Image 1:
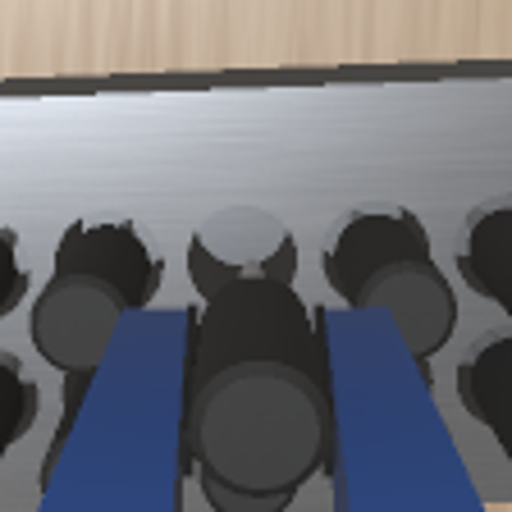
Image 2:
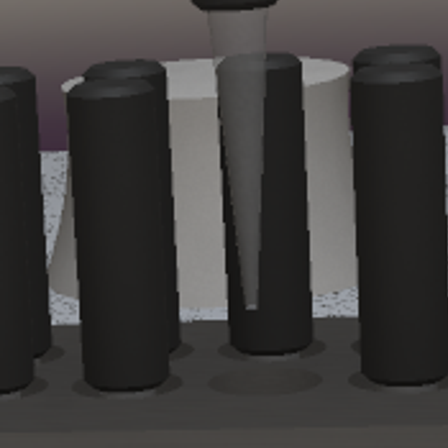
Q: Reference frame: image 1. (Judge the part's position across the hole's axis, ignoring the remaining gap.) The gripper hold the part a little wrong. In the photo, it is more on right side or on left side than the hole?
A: Right side
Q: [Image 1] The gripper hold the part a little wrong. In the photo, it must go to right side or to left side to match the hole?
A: Left side
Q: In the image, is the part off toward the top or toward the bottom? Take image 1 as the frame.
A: Top
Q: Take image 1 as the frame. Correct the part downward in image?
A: Yes
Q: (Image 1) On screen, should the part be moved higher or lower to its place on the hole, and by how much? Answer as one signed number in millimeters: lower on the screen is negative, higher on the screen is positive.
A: -1 mm
